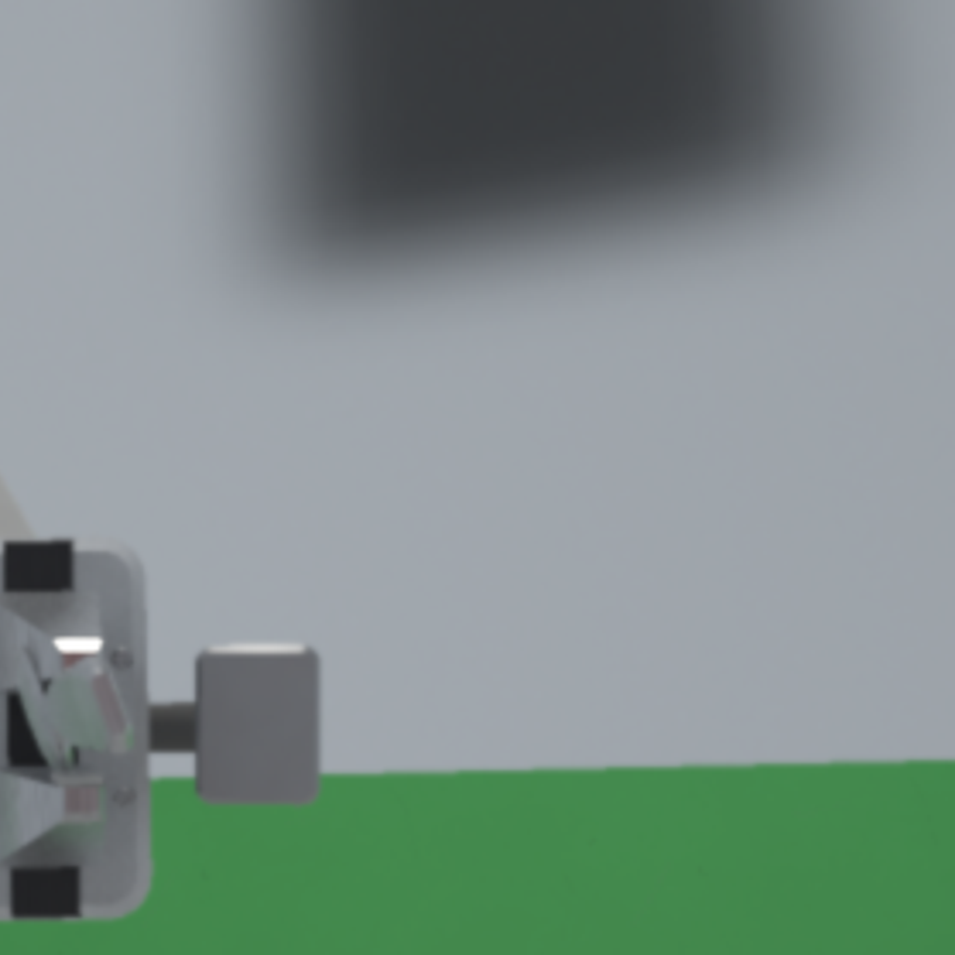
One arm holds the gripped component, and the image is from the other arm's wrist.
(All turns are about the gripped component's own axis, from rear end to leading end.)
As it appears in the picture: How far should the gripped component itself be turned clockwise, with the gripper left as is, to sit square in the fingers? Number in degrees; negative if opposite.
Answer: 19

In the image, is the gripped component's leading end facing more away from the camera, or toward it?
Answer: toward

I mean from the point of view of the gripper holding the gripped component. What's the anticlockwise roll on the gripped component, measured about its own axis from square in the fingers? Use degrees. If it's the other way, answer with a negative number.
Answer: -19

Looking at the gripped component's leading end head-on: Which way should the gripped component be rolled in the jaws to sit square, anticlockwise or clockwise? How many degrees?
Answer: clockwise, 19°
